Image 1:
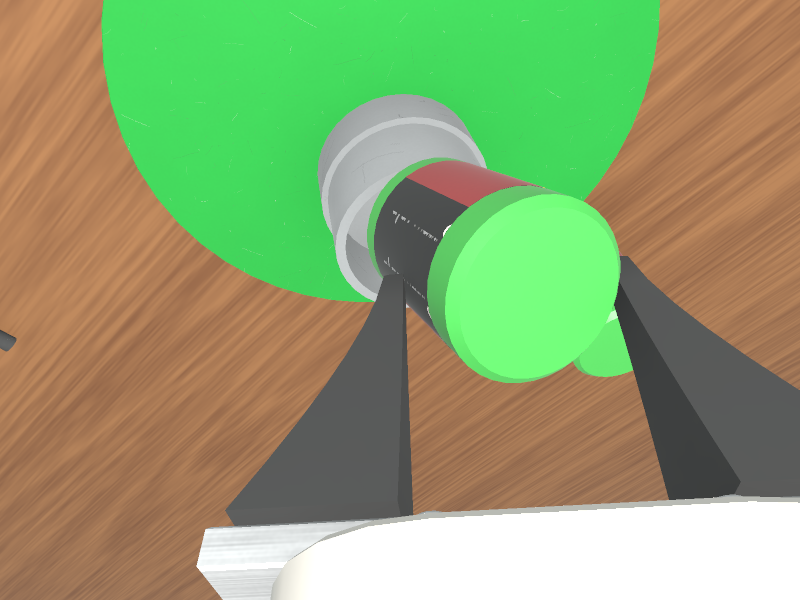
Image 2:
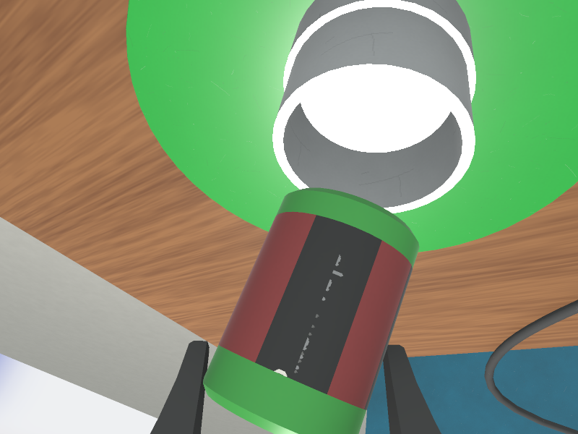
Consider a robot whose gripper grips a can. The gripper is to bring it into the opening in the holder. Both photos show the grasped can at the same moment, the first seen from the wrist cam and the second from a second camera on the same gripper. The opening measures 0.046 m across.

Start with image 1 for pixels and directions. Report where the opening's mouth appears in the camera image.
(422, 243)

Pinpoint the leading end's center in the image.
(433, 229)

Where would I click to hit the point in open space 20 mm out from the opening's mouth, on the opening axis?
(437, 285)

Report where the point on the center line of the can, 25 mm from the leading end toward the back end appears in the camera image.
(475, 255)

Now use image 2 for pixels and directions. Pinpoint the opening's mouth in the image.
(368, 152)

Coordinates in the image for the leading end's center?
(350, 220)

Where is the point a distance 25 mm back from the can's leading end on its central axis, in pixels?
(317, 306)

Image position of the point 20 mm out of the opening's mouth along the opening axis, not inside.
(362, 210)

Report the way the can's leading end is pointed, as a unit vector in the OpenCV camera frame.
[0.38, -0.88, 0.30]

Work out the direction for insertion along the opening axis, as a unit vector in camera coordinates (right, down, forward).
[0.18, -0.78, 0.60]

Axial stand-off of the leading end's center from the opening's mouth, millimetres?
13 mm

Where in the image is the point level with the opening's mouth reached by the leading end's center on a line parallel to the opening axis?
(355, 185)

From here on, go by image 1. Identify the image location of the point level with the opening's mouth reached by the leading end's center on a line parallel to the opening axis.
(423, 203)

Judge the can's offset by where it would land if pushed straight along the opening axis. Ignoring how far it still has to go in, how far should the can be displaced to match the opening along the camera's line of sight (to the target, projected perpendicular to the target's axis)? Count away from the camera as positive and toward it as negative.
+13 mm

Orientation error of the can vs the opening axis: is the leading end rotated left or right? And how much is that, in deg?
Left, 15°

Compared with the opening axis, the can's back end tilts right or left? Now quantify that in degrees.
Right, 15°

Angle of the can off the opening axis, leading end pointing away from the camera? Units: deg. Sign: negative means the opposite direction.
+16

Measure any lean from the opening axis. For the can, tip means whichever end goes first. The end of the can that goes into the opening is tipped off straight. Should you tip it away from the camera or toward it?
toward

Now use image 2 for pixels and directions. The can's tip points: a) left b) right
b

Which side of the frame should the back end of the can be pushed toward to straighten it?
Right
